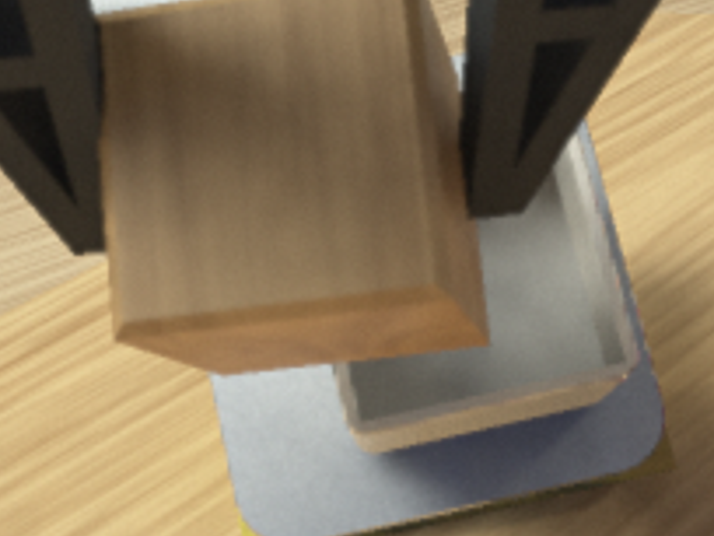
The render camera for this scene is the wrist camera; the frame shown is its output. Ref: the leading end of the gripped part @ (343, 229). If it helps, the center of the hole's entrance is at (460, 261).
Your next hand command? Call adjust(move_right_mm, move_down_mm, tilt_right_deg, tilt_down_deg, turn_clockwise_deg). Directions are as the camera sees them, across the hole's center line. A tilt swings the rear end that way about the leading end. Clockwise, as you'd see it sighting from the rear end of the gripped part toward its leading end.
adjust(12.0, 1.3, 7, -2, -7)
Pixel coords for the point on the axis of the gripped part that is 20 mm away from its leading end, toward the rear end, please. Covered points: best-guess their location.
(304, 191)
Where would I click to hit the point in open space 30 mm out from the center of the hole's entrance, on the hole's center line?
(468, 200)
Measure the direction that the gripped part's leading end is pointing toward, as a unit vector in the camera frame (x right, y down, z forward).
[0.19, 0.18, 0.96]
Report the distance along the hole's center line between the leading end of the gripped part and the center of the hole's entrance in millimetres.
Unclear from nearly end-on: about 5 to 23 mm. A side view would settle it.
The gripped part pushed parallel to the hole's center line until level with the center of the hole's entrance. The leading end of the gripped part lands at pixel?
(348, 250)
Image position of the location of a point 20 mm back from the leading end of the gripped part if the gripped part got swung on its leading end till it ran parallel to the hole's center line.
(332, 183)
